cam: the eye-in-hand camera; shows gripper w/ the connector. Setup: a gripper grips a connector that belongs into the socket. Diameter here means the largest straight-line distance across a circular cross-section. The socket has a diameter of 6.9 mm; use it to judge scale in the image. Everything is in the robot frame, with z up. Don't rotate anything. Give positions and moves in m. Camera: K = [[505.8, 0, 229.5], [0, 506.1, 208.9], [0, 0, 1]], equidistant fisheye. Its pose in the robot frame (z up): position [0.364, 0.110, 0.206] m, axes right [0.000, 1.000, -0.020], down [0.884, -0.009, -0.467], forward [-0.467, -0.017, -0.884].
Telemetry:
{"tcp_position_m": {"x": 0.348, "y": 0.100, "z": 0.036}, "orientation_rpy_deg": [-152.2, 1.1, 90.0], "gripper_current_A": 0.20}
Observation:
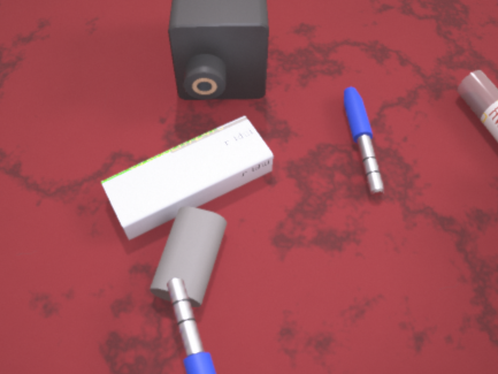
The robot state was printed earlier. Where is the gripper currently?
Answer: {"x": 0.348, "y": 0.100, "z": 0.036}

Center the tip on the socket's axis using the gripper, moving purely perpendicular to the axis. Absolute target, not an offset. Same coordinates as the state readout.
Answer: {"x": 0.348, "y": 0.109, "z": 0.039}

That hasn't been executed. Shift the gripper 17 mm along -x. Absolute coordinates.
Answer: {"x": 0.331, "y": 0.100, "z": 0.036}
